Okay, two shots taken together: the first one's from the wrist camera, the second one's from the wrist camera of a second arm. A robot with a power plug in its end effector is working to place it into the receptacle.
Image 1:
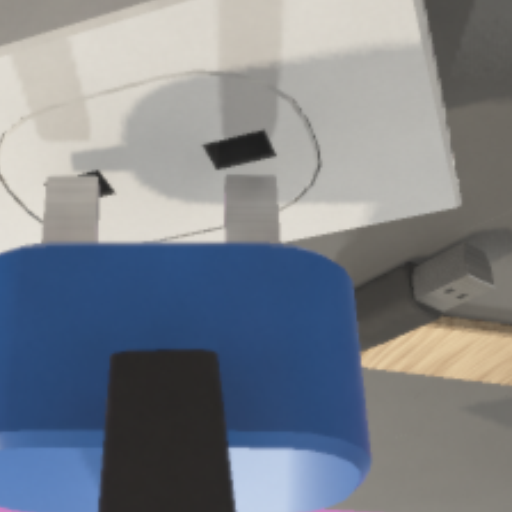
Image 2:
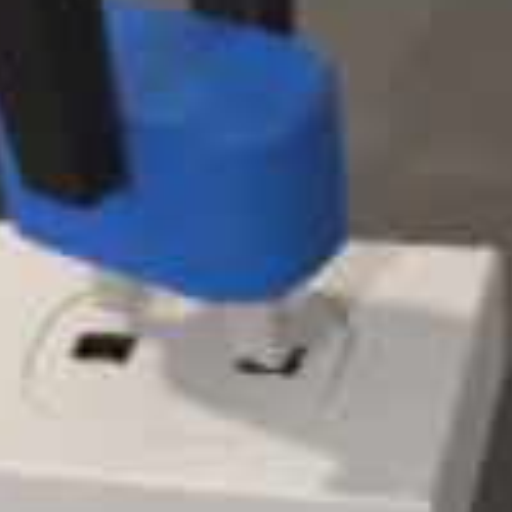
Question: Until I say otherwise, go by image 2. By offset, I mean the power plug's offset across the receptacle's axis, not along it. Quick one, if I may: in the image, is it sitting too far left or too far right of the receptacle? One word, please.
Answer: right
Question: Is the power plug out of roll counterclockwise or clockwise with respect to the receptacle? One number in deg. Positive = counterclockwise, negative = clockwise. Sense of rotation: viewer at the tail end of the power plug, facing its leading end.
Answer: -21
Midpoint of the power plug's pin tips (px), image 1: (161, 182)
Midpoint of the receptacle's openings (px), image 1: (157, 170)
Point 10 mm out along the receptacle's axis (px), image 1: (157, 236)
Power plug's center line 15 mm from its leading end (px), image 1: (160, 287)
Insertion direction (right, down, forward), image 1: [0.00, -0.89, 0.47]
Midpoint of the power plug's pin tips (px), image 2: (192, 331)
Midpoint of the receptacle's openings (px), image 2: (186, 353)
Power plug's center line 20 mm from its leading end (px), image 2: (173, 199)
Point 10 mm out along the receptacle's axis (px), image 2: (176, 290)
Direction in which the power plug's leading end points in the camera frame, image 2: [0.14, 0.82, 0.56]
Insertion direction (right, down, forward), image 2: [0.15, 0.81, 0.57]
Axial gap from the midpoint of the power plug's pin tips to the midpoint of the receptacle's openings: 2.8 mm
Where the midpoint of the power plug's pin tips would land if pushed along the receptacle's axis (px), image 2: (195, 349)
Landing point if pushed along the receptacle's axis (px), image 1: (161, 164)
